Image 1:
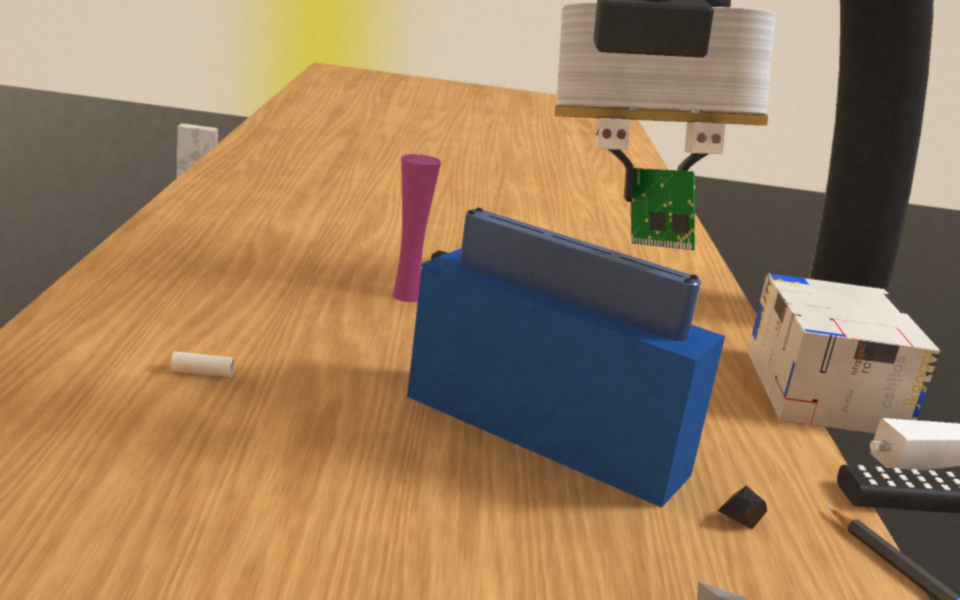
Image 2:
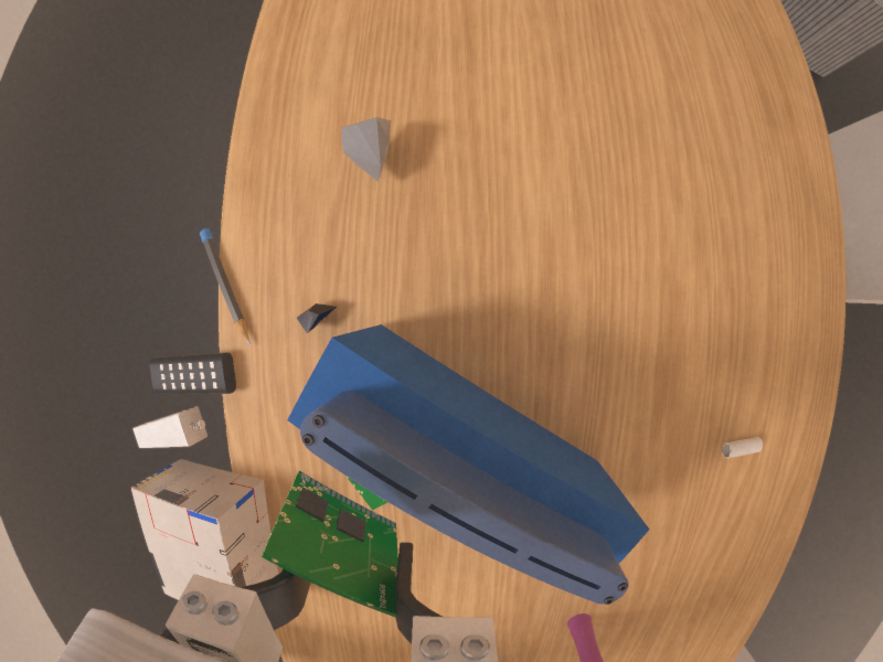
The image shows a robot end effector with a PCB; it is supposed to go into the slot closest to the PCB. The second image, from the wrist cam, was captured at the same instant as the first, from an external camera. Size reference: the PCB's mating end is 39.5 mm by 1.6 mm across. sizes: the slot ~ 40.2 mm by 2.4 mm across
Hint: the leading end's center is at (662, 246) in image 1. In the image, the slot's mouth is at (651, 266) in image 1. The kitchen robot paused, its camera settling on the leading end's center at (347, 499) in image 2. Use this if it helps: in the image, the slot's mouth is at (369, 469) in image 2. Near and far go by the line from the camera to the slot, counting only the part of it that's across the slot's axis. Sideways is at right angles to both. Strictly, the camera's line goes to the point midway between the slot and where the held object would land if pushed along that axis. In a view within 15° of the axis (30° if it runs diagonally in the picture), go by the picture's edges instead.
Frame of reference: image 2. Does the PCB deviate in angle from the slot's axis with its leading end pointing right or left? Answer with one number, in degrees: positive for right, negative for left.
-11

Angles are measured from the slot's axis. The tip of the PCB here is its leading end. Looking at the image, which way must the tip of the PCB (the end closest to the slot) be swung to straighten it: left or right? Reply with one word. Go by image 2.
right

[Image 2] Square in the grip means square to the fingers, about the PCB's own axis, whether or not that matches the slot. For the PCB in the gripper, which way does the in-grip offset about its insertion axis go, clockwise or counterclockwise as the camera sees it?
clockwise

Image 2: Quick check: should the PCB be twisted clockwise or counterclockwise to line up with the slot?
counterclockwise

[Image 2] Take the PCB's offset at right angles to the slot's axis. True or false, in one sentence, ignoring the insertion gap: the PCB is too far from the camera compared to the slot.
True, it is too far from the camera.

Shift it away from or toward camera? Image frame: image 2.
Toward
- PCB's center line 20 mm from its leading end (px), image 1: (662, 213)
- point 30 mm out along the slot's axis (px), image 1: (661, 217)
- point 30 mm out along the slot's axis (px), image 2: (345, 510)
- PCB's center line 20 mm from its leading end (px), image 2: (341, 533)
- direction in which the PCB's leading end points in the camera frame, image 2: [-0.13, -0.13, 0.98]
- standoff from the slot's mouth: 11 mm
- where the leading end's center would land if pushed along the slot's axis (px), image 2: (355, 486)
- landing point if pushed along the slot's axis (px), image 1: (659, 263)
